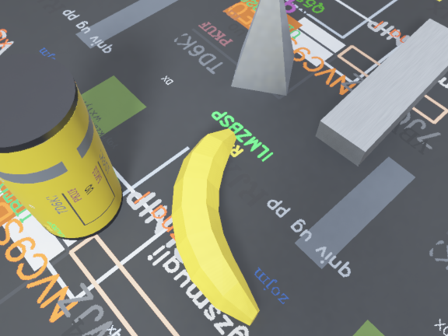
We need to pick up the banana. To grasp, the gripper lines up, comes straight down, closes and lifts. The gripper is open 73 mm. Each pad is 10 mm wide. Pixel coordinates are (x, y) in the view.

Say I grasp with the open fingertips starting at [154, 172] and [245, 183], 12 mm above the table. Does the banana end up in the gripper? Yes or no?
Yes
